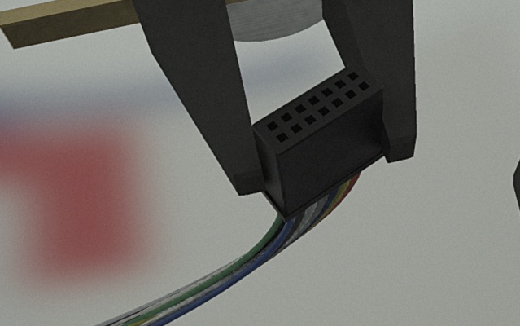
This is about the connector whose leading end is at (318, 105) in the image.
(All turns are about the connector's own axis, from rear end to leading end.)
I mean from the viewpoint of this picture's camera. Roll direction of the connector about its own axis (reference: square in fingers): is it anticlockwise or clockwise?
anticlockwise

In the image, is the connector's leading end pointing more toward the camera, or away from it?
toward
